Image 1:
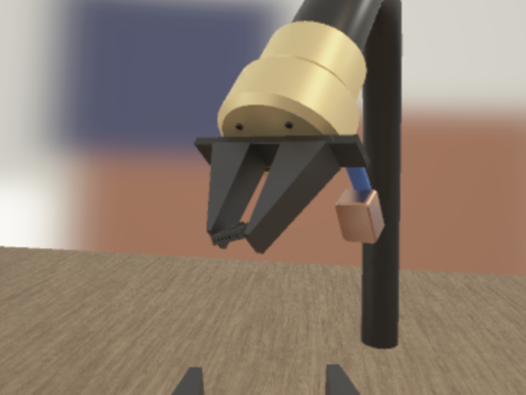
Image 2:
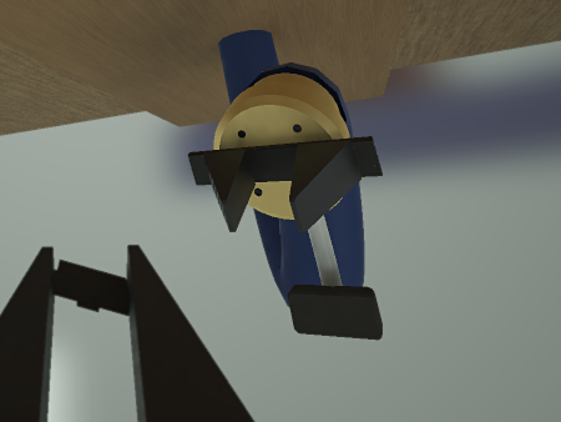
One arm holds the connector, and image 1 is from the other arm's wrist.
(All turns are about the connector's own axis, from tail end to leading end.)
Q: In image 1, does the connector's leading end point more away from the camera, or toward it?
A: Toward

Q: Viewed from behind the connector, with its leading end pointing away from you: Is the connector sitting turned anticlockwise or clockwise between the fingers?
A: Clockwise

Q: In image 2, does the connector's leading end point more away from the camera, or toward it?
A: Away

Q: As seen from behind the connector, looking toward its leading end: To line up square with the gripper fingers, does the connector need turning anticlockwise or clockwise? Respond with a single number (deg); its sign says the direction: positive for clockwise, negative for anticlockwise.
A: -15
